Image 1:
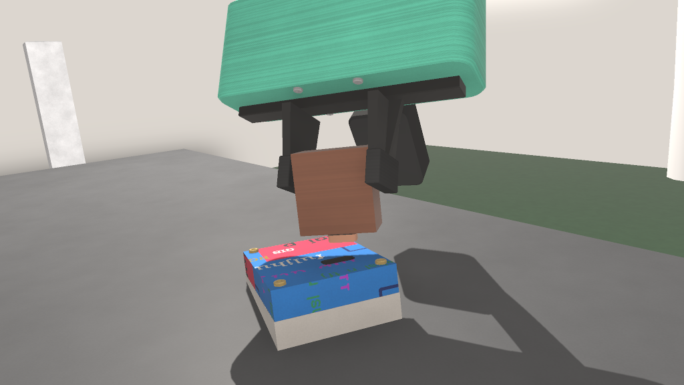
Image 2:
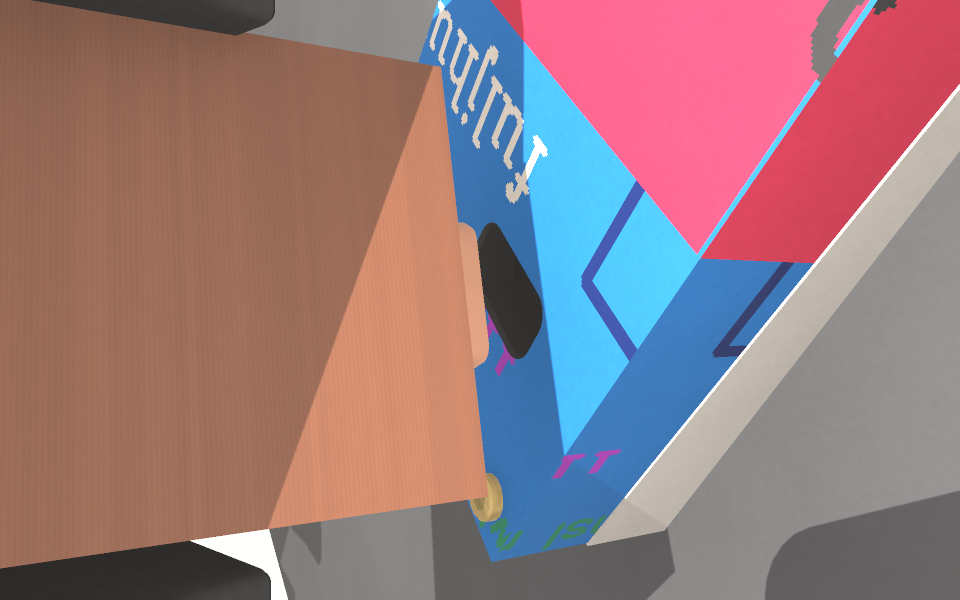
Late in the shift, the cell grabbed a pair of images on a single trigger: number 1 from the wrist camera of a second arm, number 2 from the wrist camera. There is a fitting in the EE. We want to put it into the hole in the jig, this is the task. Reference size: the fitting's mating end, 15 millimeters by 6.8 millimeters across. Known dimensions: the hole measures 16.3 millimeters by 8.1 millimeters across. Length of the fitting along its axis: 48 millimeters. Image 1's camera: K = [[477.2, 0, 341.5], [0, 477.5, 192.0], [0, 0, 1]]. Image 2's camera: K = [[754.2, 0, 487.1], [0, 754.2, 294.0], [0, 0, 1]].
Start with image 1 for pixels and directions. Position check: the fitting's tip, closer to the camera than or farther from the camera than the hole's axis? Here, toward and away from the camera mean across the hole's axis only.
Farther

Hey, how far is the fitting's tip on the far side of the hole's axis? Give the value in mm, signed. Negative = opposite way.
+5

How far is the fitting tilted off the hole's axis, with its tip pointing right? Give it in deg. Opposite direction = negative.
0

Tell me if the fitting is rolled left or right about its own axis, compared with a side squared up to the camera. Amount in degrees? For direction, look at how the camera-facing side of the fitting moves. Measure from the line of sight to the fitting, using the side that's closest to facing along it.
Left, 14°

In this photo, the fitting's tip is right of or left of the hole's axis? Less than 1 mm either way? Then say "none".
Right

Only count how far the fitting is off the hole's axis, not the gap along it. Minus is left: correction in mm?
-4 mm

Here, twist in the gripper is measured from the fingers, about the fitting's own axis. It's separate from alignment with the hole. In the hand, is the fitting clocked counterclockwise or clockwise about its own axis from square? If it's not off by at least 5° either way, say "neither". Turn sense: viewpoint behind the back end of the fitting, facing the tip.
Counterclockwise

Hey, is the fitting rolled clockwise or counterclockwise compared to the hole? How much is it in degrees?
Clockwise, 33°

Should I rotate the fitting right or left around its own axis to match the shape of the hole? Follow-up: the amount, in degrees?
Right, 33°
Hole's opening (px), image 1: (337, 259)
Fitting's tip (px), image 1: (343, 240)
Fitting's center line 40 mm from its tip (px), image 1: (335, 164)
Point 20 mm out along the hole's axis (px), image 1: (333, 221)
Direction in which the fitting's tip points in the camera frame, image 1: [0.11, 0.98, 0.14]
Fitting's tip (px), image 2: (467, 297)
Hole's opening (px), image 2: (503, 288)
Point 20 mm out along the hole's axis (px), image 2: (338, 286)
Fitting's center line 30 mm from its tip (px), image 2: (153, 295)
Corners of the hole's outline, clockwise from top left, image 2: (490, 217), (545, 313), (517, 364), (468, 267)
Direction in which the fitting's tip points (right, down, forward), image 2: [0.87, 0.01, 0.50]
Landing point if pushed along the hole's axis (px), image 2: (534, 297)
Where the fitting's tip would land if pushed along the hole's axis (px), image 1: (345, 256)
